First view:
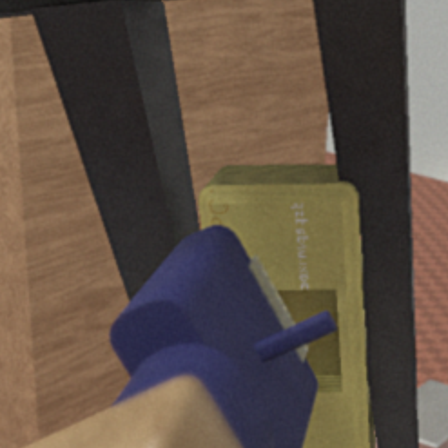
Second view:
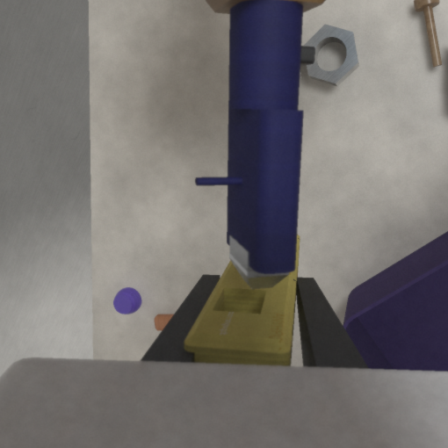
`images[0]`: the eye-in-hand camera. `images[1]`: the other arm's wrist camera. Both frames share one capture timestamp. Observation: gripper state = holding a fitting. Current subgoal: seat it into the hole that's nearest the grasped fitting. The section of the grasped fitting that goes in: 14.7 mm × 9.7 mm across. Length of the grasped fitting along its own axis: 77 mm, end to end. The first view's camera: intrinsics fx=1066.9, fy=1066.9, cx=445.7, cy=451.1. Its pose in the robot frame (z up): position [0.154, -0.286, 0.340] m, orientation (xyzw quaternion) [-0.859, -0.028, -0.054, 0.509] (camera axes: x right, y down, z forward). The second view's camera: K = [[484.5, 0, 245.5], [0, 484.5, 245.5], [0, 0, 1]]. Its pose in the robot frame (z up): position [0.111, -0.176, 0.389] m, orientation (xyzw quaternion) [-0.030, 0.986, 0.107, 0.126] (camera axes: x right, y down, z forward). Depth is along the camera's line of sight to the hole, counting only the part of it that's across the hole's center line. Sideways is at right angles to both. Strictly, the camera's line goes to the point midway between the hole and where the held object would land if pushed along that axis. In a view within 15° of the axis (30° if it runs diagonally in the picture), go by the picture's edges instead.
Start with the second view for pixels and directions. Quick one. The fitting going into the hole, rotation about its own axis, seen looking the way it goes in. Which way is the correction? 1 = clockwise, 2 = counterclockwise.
1
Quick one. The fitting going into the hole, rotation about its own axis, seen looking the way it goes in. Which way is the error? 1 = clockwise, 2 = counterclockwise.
2
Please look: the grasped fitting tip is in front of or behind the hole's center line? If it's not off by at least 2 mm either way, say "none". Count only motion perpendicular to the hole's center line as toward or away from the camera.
in front
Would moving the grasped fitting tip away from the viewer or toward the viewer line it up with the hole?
away
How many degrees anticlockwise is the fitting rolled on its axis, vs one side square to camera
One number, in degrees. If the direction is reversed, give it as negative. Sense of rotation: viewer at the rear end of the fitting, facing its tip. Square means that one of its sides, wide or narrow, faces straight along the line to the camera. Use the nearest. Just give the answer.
+19
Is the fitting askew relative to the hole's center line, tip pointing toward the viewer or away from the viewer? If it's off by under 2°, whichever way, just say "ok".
ok
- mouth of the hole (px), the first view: (301, 342)
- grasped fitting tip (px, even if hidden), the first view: (256, 306)
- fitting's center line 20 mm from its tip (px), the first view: (233, 356)
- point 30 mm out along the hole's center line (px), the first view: (275, 427)
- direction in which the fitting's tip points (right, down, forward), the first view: [-0.01, -0.43, 0.90]
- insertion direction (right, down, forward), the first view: [-0.01, -0.45, 0.89]
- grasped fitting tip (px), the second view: (257, 283)
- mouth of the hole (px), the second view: (241, 299)
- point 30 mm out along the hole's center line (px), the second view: (243, 183)
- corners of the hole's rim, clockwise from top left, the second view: (224, 287), (266, 290), (260, 313), (212, 310)
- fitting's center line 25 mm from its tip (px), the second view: (260, 176)
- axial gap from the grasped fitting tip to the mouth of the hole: 7.7 mm
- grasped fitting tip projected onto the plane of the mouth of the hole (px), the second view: (256, 313)
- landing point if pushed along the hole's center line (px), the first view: (264, 289)
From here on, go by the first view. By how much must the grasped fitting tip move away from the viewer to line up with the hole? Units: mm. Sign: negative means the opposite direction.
+5.9
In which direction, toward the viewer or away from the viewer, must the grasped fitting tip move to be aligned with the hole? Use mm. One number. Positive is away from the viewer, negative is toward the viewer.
+5.9
